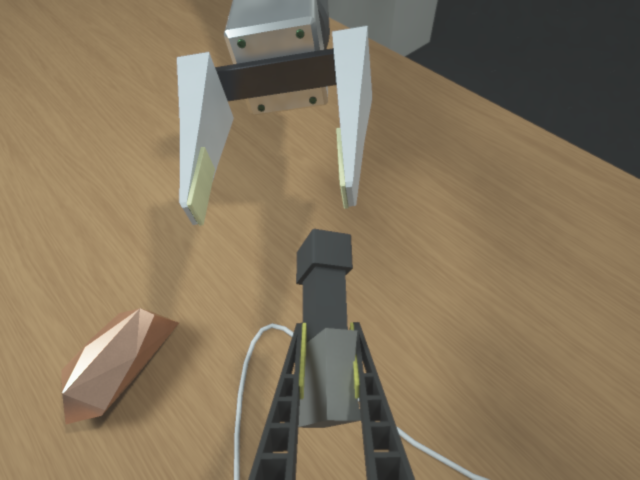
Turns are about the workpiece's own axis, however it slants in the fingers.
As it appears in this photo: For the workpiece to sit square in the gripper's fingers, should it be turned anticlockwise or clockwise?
anticlockwise

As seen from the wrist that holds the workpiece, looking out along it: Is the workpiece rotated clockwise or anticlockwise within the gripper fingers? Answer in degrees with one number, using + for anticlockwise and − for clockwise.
-20

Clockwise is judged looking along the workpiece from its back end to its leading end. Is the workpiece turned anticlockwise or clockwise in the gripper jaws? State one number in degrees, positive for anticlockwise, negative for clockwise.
-20

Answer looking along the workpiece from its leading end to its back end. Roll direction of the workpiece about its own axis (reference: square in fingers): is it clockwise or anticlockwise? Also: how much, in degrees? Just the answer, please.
20° anticlockwise
